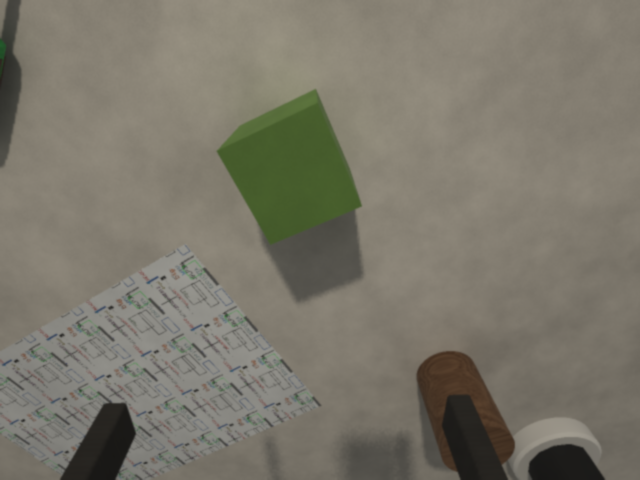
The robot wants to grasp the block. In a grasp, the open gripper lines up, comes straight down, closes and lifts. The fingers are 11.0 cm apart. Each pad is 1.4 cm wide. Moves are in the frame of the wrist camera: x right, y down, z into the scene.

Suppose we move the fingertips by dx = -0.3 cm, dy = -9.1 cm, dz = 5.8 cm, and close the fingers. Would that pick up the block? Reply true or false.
false

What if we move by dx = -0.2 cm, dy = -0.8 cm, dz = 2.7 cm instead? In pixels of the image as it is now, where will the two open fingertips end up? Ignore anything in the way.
(159, 370) and (419, 364)

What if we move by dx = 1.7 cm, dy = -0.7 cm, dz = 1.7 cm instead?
(196, 380) and (473, 373)

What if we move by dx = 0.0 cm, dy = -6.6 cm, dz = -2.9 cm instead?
(81, 229) and (476, 222)

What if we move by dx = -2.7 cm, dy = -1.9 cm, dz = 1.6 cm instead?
(82, 351) and (361, 345)

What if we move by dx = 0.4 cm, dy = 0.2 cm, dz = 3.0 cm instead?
(175, 389) and (430, 383)

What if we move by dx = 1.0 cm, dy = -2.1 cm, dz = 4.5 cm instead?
(199, 330) and (433, 325)
